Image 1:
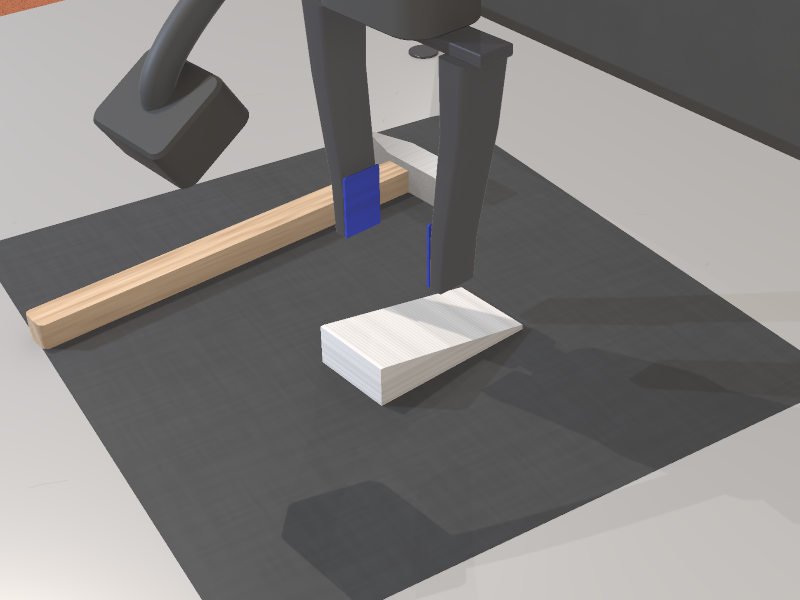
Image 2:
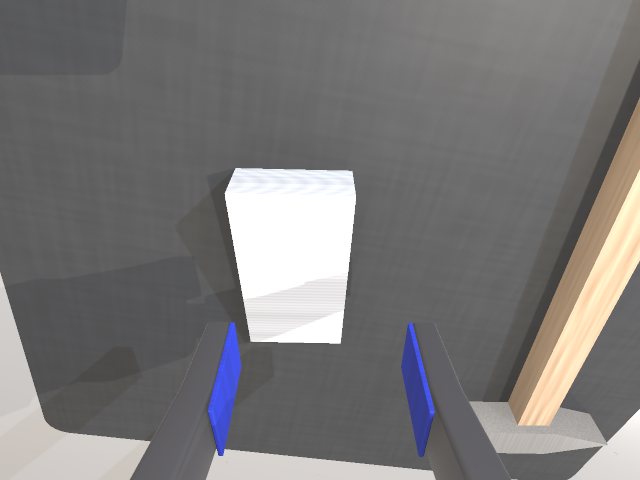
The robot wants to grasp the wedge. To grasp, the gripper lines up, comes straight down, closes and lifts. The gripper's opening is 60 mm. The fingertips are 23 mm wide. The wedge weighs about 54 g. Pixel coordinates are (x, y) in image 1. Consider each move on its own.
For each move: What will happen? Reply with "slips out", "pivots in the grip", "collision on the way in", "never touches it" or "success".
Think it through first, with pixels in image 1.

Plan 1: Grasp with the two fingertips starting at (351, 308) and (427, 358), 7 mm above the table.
Way in: a finger hits the wedge at (411, 350).
Answer: collision on the way in

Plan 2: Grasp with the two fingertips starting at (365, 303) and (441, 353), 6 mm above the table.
Way in: a finger hits the wedge at (425, 347).
Answer: collision on the way in

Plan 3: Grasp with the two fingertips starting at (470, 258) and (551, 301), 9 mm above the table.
Way in: clear.
Between the pads: nothing. They close 38 mm to the side of it.
Answer: never touches it

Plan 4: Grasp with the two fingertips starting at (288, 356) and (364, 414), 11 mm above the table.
Way in: clear.
Between the pads: nothing. They close 7 mm to the side of it.
Answer: never touches it
